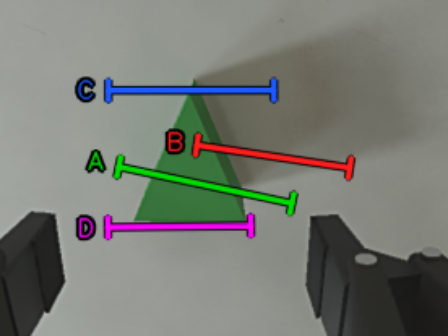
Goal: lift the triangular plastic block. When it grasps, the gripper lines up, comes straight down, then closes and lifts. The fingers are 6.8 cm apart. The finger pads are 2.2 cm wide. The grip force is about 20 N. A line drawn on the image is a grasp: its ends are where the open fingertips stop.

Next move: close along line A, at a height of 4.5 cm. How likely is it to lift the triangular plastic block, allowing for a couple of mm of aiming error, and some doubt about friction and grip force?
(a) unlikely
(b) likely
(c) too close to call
a
